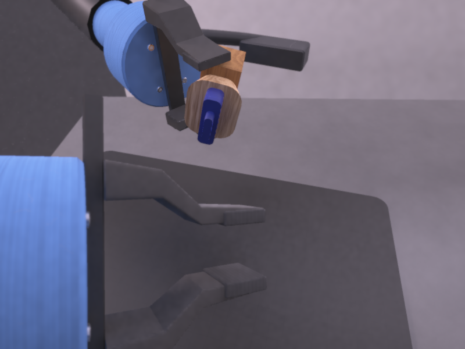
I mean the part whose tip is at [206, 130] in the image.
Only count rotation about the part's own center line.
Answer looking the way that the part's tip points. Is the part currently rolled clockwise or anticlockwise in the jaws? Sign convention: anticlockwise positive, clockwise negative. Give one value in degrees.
13

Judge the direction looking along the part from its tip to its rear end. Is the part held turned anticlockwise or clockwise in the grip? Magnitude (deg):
13 deg clockwise

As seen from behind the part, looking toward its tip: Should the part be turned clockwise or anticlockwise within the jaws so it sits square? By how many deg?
13 deg clockwise
